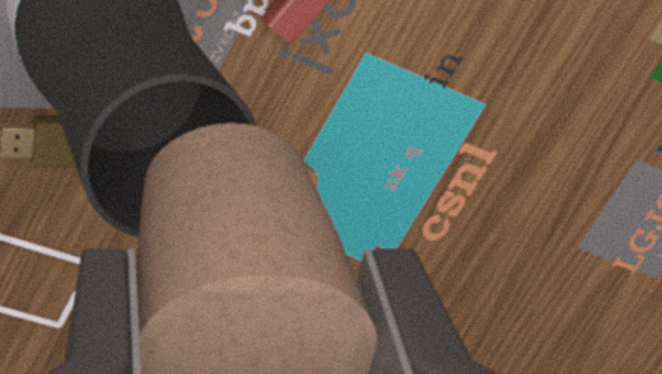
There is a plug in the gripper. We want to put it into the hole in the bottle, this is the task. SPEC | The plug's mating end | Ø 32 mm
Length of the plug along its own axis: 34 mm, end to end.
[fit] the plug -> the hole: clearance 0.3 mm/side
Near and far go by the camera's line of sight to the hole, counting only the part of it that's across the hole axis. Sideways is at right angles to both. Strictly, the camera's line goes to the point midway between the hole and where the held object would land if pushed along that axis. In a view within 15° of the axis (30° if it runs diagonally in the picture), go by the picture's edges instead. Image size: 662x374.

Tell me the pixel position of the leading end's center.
(225, 186)
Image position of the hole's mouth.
(171, 159)
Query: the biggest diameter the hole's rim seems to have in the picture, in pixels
170
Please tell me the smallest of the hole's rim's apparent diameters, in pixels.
145
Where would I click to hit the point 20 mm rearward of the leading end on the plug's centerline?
(241, 278)
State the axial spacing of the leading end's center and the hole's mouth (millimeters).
17.8
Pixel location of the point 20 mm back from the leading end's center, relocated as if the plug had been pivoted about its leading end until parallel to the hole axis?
(268, 253)
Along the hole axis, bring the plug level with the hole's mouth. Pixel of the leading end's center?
(194, 138)
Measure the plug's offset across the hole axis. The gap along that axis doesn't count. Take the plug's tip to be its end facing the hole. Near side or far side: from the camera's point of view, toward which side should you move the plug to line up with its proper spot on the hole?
Far side
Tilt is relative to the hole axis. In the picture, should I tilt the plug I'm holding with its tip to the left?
Yes
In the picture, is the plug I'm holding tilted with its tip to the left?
No
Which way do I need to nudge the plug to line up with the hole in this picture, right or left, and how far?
Left, 5.8 mm
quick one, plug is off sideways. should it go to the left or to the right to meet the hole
to the left
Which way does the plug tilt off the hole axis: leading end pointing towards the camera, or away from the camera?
towards
